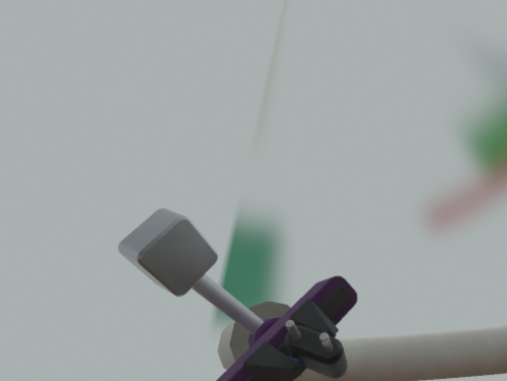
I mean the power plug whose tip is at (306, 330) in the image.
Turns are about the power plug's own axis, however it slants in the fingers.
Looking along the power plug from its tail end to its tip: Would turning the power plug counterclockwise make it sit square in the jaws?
Yes
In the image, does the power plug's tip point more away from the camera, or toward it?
Toward
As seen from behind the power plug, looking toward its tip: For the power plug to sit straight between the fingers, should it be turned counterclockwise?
Yes
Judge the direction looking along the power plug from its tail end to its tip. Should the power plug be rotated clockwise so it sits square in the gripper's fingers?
No
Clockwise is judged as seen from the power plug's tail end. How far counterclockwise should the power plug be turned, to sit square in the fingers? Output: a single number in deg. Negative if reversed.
18
